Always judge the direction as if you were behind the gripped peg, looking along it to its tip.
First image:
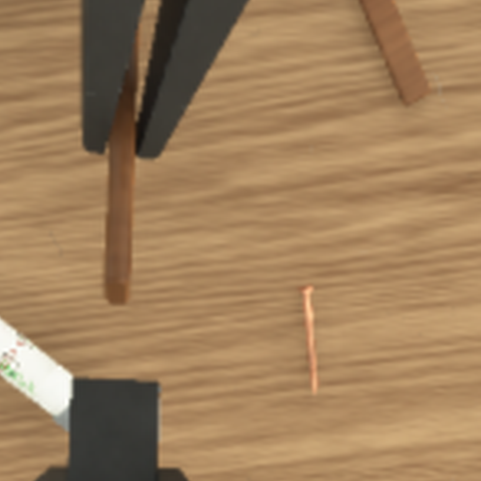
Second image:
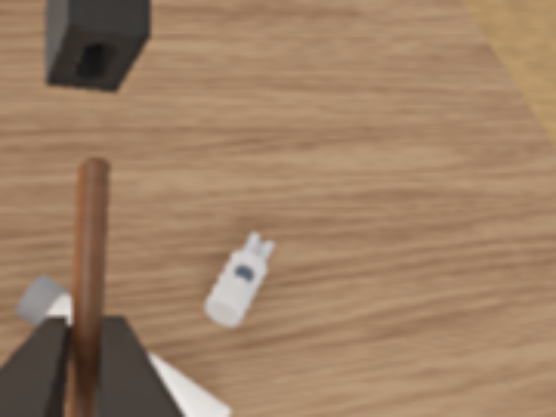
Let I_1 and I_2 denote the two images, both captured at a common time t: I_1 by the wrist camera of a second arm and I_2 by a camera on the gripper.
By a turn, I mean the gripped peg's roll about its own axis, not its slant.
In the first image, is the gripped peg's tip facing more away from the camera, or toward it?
toward

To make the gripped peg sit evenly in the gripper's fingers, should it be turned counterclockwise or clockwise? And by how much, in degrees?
counterclockwise, 11°
